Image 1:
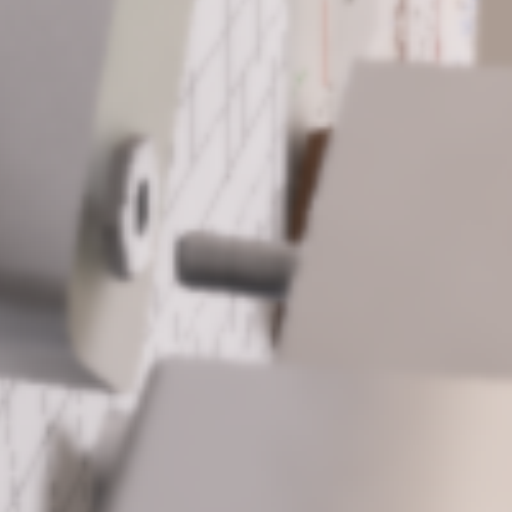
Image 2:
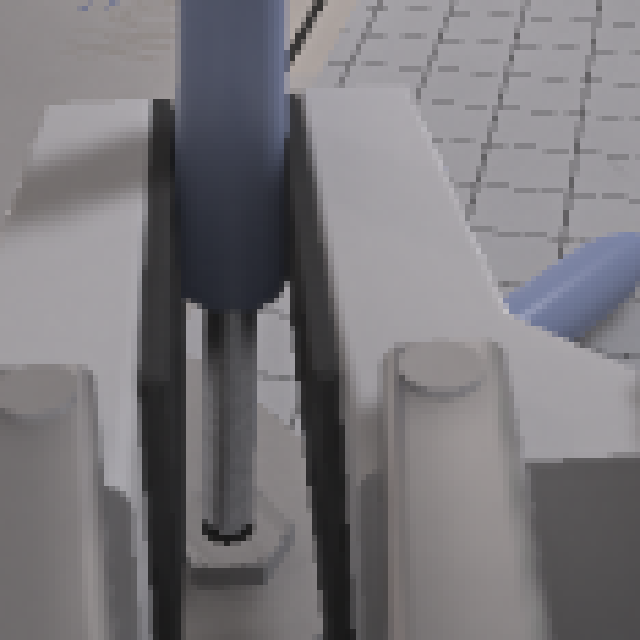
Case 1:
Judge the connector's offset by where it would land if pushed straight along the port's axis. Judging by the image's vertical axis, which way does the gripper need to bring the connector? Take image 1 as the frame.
Up
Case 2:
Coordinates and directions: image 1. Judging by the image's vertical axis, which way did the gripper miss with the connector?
Down
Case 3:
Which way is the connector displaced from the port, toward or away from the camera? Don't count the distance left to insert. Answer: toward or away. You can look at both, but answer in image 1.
toward
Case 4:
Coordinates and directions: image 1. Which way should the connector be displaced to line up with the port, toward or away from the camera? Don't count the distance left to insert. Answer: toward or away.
away
